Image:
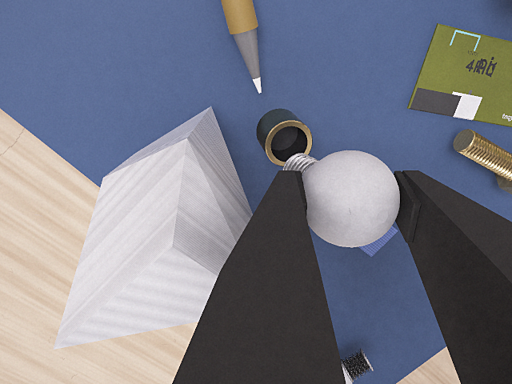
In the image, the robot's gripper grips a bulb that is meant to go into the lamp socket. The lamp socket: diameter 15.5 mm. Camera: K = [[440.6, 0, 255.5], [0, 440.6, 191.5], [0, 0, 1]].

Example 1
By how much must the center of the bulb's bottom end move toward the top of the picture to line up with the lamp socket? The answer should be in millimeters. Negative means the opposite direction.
5.5
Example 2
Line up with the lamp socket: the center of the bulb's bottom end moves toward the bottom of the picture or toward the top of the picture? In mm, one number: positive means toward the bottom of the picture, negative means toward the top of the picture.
-5.5
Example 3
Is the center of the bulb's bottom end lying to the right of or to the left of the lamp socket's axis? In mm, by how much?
left, 0.6 mm
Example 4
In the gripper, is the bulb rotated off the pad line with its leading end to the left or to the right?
left
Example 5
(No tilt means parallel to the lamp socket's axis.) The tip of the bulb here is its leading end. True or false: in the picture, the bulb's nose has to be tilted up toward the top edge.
True
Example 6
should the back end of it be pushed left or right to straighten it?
left
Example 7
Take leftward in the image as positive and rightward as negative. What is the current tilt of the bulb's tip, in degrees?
14.8°
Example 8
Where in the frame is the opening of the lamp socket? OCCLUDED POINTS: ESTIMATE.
(289, 144)
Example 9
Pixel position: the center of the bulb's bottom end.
(296, 169)
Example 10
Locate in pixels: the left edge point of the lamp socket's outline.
(270, 145)
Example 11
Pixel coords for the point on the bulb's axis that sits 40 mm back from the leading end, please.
(364, 207)
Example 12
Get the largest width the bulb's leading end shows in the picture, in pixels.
35 px
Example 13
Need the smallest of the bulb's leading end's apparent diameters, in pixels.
28 px
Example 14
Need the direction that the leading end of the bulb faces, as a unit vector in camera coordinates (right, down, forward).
[-0.45, -0.33, 0.83]
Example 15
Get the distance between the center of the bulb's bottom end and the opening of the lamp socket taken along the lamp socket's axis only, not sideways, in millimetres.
13.3 mm
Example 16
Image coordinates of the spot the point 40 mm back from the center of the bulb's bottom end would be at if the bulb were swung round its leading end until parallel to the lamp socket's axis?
(334, 221)
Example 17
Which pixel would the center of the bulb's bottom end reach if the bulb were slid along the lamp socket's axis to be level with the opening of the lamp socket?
(287, 157)
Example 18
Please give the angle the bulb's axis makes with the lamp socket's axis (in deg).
15.4 degrees
